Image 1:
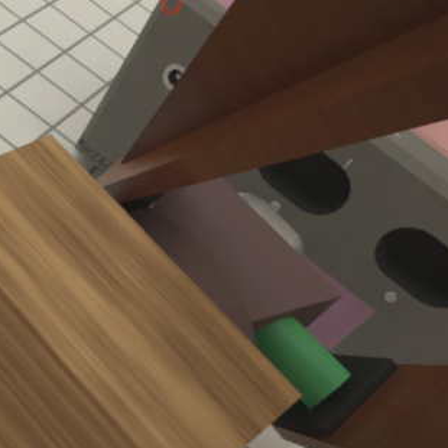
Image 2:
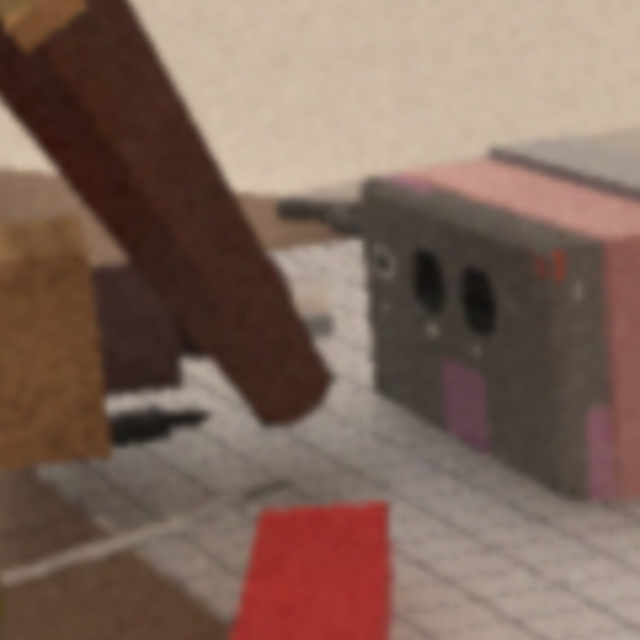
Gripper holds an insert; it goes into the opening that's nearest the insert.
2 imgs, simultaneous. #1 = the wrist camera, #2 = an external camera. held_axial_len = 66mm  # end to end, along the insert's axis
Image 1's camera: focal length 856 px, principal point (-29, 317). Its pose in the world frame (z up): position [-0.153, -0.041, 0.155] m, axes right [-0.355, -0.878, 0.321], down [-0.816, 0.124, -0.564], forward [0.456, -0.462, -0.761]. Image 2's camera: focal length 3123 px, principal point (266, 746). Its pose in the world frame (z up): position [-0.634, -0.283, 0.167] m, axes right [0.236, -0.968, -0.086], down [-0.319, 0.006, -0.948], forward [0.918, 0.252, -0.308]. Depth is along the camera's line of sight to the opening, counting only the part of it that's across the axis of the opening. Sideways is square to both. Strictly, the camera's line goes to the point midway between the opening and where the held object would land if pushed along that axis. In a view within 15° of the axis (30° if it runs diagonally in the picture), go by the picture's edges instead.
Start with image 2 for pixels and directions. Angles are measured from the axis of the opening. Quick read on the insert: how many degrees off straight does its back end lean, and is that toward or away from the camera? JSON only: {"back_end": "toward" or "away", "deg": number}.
{"back_end": "away", "deg": 11}
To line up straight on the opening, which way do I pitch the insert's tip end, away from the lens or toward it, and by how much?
Away from the lens, 11°
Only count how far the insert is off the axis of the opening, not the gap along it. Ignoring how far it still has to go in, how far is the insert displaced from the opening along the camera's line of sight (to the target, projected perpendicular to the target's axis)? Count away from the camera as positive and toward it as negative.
-1 mm
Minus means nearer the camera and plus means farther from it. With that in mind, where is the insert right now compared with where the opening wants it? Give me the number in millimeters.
-1 mm
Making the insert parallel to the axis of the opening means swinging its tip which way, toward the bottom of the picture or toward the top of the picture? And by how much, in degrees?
Up, 1°
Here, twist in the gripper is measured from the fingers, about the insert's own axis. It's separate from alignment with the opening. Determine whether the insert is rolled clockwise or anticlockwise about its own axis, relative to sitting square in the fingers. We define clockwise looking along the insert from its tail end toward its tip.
Anticlockwise
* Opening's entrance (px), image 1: (302, 175)
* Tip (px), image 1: (262, 234)
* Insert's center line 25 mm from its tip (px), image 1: (176, 289)
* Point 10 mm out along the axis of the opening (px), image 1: (283, 198)
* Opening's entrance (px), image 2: (428, 280)
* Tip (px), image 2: (326, 305)
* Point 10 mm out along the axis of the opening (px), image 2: (376, 287)
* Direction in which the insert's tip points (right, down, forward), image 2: [0.99, -0.12, 0.06]
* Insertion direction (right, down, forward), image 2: [0.96, -0.16, 0.24]
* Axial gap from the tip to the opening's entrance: 20 mm
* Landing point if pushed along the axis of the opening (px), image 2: (431, 291)
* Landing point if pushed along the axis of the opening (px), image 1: (302, 185)
